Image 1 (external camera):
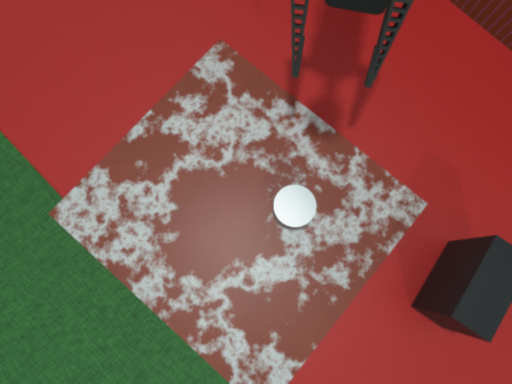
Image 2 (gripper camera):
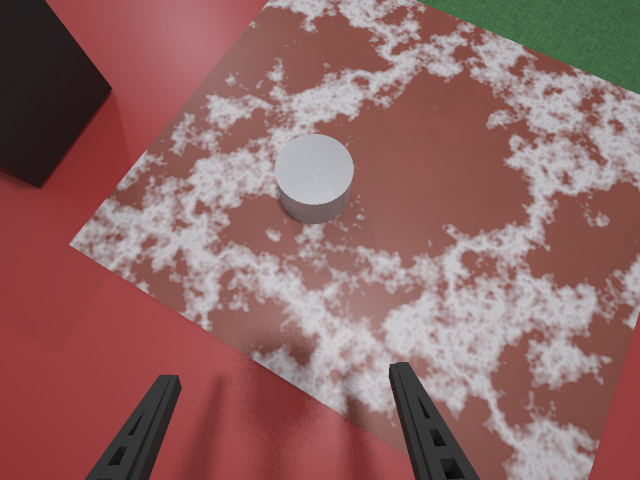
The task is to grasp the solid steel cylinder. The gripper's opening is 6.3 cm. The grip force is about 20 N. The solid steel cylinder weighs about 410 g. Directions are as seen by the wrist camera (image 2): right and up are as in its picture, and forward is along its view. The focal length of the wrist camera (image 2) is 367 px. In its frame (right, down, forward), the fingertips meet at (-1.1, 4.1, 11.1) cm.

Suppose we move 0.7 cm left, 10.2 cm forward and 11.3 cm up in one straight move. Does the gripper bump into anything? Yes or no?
No

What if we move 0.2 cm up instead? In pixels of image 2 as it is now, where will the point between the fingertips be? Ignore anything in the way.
(285, 369)

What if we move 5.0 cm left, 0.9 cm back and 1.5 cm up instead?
(103, 331)
